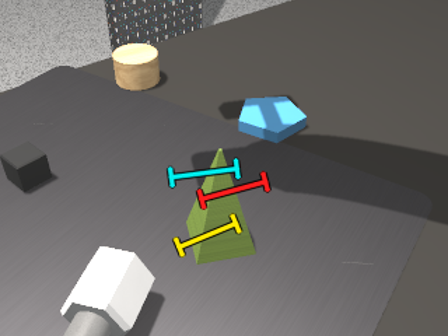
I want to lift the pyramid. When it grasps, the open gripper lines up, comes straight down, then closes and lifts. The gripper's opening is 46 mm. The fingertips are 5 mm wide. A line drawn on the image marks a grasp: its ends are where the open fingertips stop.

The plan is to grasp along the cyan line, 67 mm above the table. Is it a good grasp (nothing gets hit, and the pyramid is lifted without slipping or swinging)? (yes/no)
yes
